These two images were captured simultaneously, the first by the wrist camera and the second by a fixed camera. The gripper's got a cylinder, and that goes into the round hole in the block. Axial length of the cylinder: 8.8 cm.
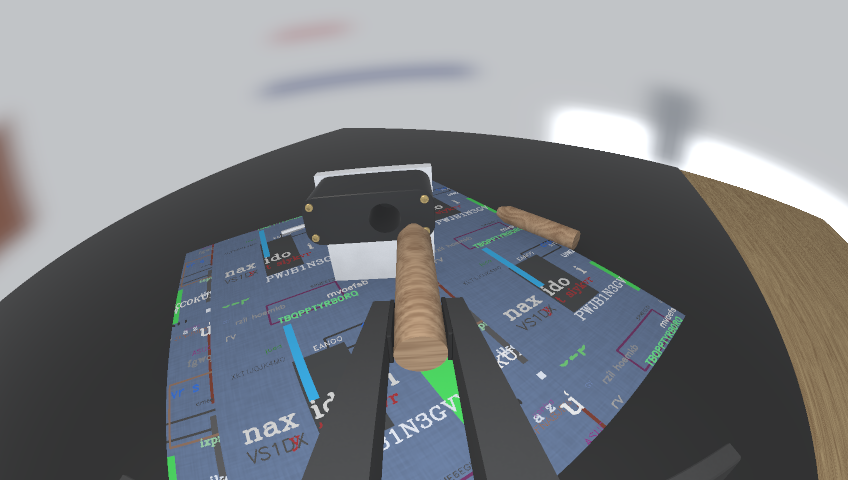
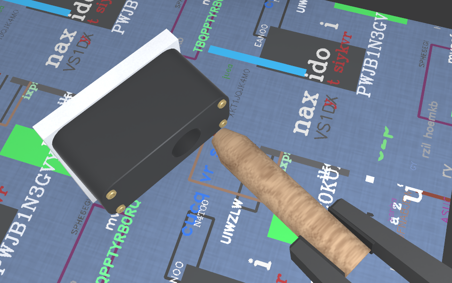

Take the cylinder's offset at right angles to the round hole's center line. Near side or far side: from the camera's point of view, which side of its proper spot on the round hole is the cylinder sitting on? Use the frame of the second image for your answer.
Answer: Far side

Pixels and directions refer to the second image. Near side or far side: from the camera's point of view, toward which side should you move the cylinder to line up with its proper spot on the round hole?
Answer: Near side

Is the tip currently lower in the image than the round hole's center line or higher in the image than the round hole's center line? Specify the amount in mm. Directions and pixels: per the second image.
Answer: higher, 13 mm

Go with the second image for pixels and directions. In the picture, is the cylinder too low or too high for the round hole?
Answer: It's too high in the picture.
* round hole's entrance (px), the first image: [384, 218]
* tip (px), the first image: [413, 231]
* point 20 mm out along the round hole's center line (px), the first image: [382, 235]
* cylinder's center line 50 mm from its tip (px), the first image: [416, 286]
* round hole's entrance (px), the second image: [186, 142]
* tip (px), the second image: [218, 135]
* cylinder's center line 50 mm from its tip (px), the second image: [293, 205]
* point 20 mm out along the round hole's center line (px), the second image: [214, 171]
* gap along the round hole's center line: 5 mm
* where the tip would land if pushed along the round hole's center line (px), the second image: [211, 128]
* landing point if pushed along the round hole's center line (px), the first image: [413, 227]

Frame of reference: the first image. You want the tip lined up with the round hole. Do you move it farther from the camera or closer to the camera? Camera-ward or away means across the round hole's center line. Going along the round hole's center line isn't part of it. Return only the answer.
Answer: closer
